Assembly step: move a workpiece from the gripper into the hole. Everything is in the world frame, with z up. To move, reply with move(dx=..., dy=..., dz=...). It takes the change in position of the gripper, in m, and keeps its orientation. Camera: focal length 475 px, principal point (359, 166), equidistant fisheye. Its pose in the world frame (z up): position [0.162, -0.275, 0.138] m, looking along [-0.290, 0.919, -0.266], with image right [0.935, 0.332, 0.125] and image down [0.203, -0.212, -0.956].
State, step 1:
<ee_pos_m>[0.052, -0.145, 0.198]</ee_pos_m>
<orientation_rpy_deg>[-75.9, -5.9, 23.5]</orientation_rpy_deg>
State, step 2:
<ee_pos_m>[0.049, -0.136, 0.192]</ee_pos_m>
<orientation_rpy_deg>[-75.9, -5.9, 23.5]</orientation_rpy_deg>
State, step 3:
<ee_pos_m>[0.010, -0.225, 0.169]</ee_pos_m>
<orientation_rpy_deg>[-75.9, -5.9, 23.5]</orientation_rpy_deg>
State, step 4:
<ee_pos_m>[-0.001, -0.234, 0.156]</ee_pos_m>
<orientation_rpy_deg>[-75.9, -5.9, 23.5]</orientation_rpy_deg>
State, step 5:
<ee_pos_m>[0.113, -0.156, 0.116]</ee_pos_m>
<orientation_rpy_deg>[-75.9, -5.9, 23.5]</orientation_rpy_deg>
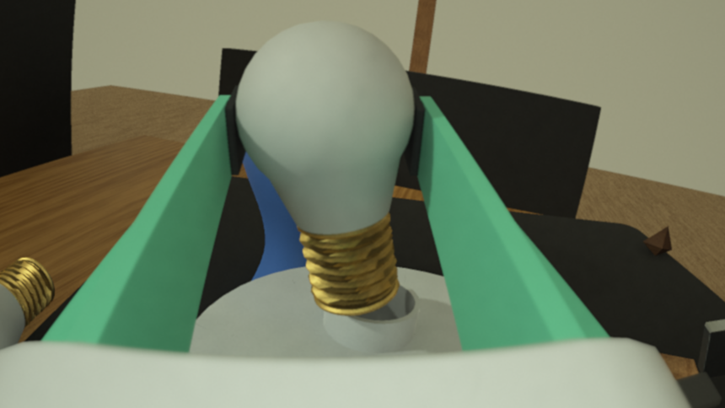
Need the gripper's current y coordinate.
-0.156 m
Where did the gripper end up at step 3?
[0.010, -0.225, 0.169]
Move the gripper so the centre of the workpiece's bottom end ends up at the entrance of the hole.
move(dx=0.003, dy=0.012, dz=-0.008)
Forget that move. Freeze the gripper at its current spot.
move(dx=0.000, dy=0.000, dz=0.000)
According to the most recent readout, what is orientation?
[-75.9, -5.9, 23.5]
